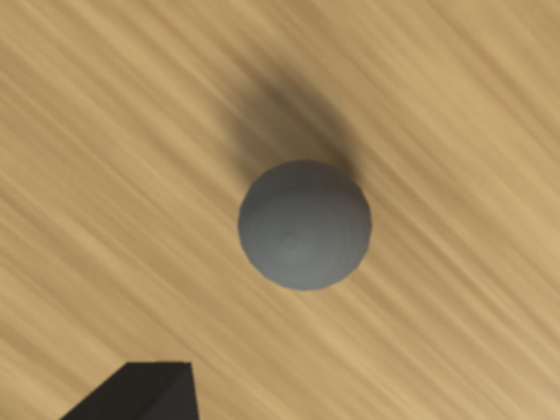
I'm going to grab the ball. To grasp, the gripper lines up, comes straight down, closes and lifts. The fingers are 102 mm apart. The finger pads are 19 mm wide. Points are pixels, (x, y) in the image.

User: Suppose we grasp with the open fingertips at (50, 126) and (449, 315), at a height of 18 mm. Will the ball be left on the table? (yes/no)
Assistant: no
